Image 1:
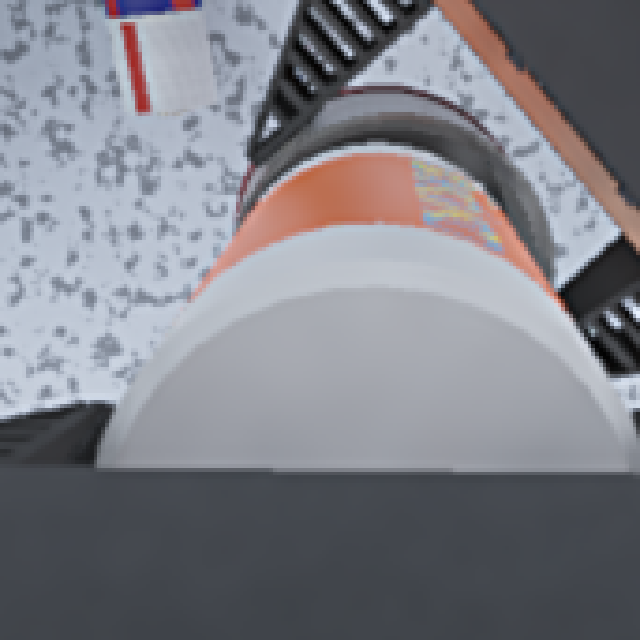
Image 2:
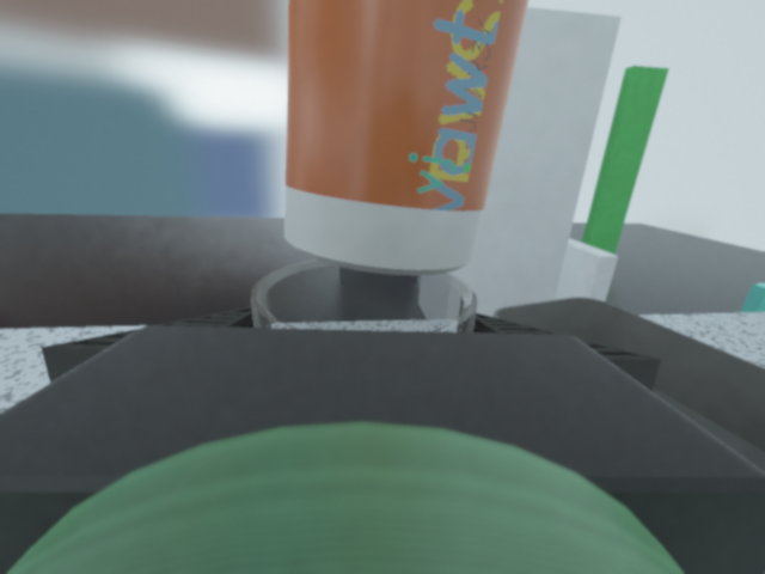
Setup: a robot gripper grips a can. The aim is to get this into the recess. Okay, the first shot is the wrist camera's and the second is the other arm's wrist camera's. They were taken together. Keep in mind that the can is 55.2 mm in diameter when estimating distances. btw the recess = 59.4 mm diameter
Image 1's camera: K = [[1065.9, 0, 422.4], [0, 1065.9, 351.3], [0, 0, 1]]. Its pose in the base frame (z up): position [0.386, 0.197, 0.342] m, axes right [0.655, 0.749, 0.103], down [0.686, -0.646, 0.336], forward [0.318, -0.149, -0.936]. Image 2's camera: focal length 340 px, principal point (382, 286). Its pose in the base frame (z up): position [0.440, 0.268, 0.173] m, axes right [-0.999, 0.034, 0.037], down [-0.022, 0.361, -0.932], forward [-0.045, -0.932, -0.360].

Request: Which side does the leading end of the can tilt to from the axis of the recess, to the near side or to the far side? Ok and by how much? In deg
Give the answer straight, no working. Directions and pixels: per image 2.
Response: near side, 1°

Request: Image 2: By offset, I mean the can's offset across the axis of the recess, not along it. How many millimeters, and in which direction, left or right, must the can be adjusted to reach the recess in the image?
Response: 3.6 mm, left

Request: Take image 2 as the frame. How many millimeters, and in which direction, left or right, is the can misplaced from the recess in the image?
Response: 3.6 mm, right

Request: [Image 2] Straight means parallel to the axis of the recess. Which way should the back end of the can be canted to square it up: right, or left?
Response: It should be canted left.

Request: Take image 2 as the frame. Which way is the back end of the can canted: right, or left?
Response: It's canted right.

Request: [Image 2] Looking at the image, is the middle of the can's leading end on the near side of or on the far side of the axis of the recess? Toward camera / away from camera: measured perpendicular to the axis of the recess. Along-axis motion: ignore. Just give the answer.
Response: far side

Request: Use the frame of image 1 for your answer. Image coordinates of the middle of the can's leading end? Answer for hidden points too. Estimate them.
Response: (377, 290)

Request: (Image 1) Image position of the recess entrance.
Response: (394, 279)

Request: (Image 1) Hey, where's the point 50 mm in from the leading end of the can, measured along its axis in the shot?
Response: (376, 372)

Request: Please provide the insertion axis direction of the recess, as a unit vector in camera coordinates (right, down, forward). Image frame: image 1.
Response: [-0.10, -0.33, 0.94]

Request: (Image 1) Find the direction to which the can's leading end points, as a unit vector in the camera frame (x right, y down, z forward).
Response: [-0.04, -0.29, 0.96]

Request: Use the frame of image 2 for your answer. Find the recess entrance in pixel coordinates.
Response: (366, 286)

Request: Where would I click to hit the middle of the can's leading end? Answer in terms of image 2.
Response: (379, 247)

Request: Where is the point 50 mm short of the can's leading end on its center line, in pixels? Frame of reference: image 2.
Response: (402, 53)

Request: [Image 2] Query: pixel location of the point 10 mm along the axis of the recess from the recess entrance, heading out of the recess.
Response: (367, 254)

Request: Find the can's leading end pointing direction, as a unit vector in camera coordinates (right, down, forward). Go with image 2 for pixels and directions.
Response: [-0.12, 0.93, 0.34]

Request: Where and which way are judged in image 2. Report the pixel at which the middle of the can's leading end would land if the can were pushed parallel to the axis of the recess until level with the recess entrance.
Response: (378, 284)

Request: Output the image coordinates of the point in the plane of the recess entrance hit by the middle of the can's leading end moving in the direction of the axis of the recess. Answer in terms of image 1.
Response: (374, 274)
